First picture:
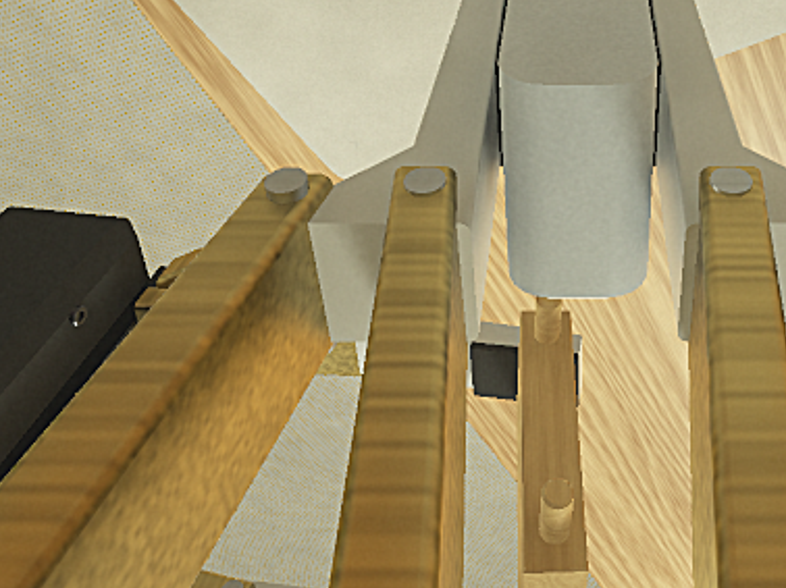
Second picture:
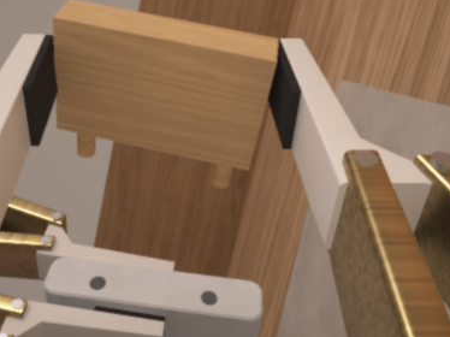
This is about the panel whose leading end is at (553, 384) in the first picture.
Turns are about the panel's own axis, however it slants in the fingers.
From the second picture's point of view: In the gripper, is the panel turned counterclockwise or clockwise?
clockwise
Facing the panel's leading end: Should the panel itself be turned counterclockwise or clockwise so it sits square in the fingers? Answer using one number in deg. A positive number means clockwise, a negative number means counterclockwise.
12
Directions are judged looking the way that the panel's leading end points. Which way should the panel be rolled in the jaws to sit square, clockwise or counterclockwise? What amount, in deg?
counterclockwise, 12°
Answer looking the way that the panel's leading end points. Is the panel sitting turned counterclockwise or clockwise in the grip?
clockwise
